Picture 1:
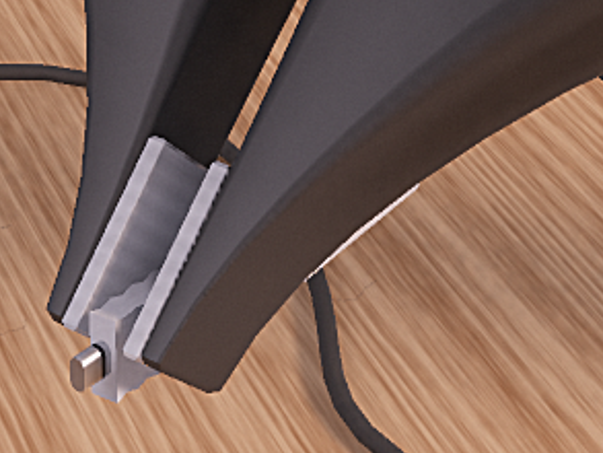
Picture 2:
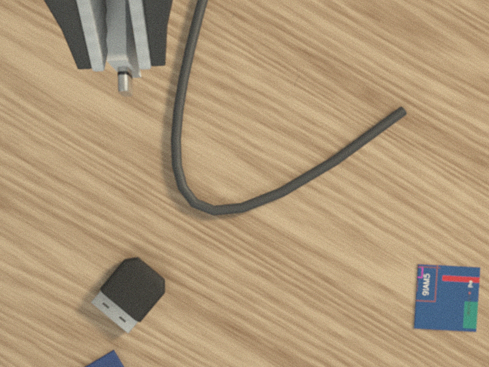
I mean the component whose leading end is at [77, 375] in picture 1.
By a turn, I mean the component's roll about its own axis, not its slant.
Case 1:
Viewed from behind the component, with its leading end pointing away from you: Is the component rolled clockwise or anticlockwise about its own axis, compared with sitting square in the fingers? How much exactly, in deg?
6° clockwise
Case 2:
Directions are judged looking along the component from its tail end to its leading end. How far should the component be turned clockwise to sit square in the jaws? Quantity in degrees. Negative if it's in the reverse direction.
-6
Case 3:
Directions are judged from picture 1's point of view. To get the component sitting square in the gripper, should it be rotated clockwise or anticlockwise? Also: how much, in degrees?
6° clockwise
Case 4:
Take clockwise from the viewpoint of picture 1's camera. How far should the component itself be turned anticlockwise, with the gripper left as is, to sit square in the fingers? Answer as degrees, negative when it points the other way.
-6
